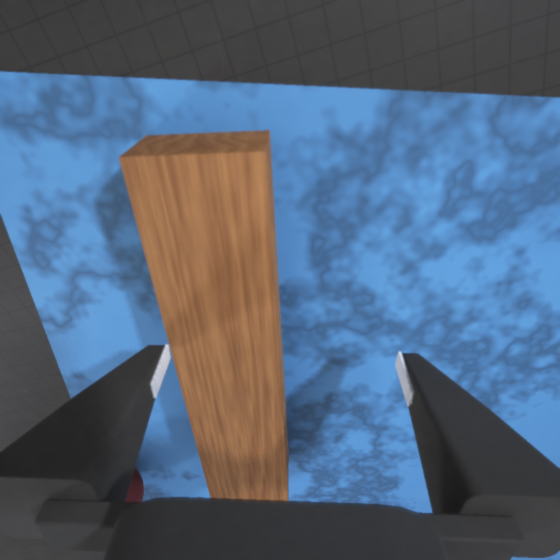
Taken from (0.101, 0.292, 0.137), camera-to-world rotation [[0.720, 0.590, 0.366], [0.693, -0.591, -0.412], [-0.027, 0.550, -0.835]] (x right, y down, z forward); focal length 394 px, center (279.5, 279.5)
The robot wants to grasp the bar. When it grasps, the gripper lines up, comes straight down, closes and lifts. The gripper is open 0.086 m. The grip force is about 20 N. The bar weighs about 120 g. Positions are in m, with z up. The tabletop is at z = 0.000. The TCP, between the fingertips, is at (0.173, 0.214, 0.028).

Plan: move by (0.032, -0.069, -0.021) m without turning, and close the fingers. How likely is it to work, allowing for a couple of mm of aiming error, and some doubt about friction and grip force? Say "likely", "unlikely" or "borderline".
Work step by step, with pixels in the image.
Open fingertips: (154, 422) and (318, 428)
Their height above the table: 0.007 m
Way in: clear.
The fingers overlap it by 0.018 m from their tips.
Width at the pads: 0.042 m
Once gripped, the pads press on it head-on.
Weight: about 120 g
Center of mass: (233, 359), 0.054 m horizontally from the middle of where it's gripped
The pads can hold that.
Answer: likely

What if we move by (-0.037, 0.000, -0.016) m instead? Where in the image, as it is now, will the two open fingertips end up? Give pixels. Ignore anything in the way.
(99, 270) and (326, 276)

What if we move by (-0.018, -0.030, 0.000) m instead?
(87, 366) and (305, 373)

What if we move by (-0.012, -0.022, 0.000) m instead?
(111, 364) and (330, 371)

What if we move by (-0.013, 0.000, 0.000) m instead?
(141, 332) and (375, 339)
